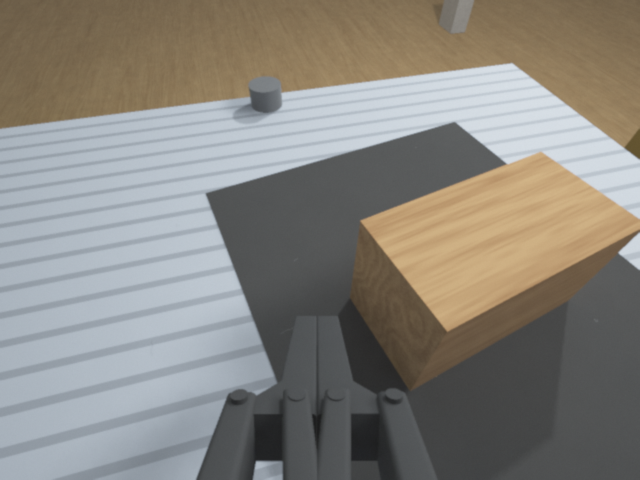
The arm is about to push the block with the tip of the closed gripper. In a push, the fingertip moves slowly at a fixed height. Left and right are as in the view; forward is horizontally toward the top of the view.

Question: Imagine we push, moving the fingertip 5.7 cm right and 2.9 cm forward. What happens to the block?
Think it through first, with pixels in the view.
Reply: The push goes from [316, 332] to [440, 273].
In the view, it goes mostly right.
The center of mass is at [478, 266]. Projected to the push's height, it's at [486, 252].
The push's line passes through the center of mass.
Pushing right, through the center of mass, slides it with almost no turn.
Answer: It slides along with almost no turn.
